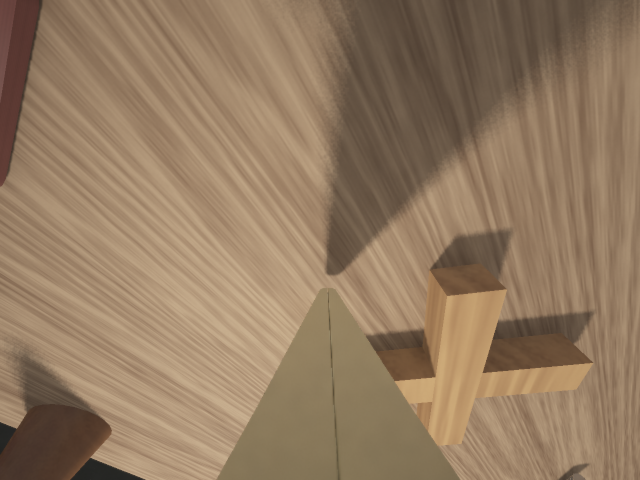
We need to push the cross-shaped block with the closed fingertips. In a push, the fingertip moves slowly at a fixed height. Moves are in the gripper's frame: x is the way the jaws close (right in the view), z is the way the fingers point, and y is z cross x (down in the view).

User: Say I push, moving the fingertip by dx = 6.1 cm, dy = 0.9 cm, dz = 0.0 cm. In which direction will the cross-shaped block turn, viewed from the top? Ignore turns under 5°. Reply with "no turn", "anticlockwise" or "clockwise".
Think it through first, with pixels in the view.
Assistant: The push goes from [327, 291] to [471, 308].
In the view, it goes mostly right.
The center of mass is at [448, 371]. Projected to the push's height, it's at [446, 367].
The push's line passes above the center of mass.
Pushing right, above the center of mass, turns it clockwise.
Answer: clockwise
